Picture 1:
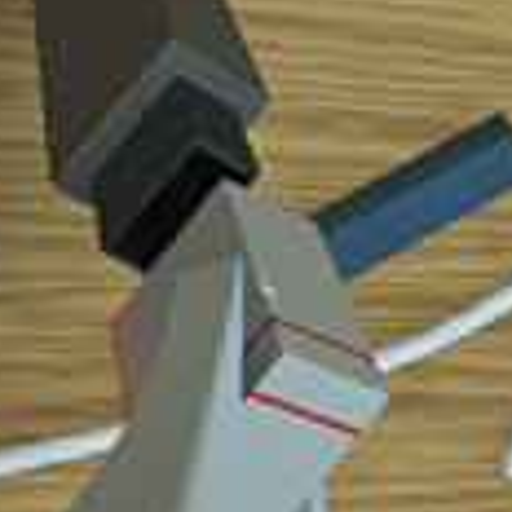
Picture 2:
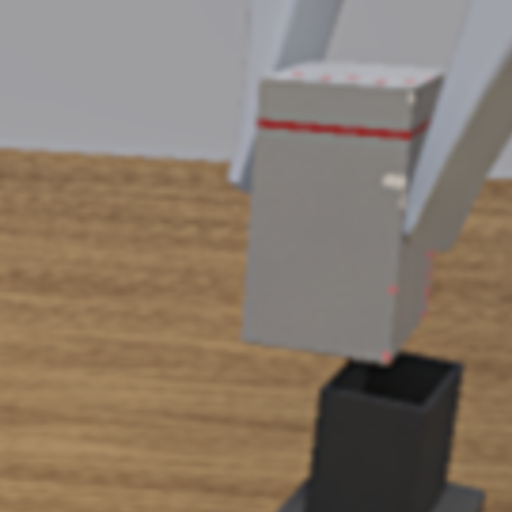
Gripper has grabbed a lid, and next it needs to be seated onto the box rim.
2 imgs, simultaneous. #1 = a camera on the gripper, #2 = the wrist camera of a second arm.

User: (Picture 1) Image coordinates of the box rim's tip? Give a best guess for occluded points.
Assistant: (181, 212)
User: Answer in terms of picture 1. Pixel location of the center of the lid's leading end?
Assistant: (213, 270)
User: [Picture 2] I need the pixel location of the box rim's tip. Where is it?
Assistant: (394, 375)
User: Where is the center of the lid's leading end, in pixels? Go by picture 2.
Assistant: (338, 328)
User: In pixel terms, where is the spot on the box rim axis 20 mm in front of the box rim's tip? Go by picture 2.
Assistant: (418, 199)
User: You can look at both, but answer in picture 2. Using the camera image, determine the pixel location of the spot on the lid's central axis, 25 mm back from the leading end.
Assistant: (356, 111)
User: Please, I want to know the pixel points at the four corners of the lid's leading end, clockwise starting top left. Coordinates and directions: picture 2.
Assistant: (240, 343), (295, 297), (427, 315), (388, 365)
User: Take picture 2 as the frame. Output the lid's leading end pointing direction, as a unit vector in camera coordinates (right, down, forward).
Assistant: [-0.02, 0.98, 0.21]
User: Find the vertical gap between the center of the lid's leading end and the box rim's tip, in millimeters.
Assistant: 3.0 mm
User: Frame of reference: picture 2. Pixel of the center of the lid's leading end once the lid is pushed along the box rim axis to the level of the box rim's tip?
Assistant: (334, 353)
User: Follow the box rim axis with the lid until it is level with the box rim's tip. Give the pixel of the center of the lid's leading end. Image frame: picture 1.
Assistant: (209, 255)
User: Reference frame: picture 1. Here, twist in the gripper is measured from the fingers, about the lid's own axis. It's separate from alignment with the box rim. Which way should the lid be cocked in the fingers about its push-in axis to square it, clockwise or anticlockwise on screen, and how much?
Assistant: clockwise, 31.8°
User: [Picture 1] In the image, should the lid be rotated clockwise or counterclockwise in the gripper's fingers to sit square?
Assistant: clockwise
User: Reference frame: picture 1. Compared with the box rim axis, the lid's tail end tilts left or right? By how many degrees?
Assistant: right, 0.7°
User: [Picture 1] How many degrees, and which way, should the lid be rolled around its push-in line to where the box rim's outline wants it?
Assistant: 2.8° clockwise.
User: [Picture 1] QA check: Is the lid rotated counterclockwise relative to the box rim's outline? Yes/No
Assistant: Yes
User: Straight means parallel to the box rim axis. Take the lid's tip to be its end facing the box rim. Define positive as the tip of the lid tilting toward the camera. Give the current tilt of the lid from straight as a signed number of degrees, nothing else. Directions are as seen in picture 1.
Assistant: 2.8
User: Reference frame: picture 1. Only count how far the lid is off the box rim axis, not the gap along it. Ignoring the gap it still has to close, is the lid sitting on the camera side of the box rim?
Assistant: No
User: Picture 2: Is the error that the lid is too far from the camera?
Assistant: Yes
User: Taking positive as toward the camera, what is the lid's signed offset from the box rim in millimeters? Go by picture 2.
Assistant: -4.9 mm
